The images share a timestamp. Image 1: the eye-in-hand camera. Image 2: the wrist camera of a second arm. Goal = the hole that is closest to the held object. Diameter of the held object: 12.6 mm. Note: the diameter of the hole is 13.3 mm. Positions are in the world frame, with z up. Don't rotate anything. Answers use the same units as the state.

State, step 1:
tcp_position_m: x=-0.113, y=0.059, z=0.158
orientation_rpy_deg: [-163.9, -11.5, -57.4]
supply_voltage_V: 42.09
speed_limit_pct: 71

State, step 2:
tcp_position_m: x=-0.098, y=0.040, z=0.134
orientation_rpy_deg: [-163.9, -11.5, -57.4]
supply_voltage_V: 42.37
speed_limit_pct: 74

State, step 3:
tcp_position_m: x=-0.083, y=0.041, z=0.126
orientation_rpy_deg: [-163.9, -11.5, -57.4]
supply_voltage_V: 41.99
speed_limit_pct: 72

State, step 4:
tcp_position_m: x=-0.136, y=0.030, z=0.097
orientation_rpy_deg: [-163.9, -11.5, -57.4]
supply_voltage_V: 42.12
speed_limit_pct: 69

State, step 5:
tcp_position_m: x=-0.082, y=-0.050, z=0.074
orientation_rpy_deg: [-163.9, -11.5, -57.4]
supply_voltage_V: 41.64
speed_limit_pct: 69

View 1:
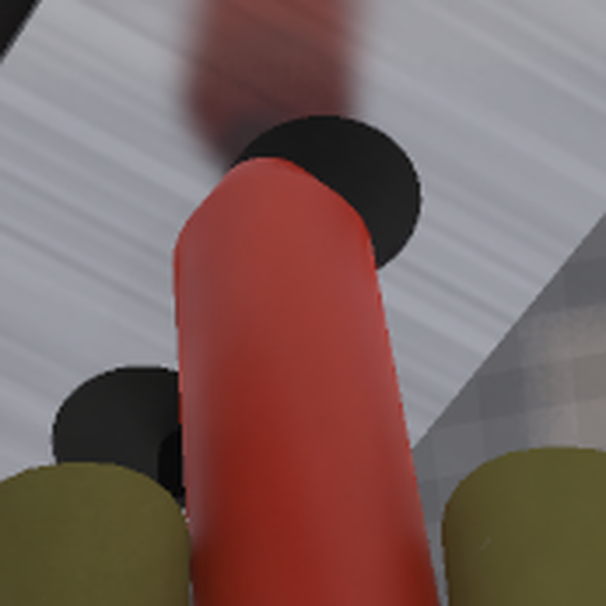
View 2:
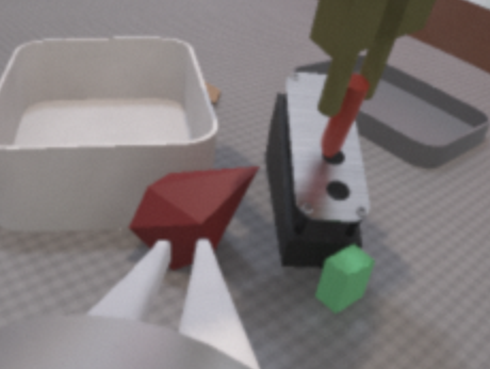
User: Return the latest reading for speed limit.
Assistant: 69%
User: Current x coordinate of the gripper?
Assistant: -0.082 m
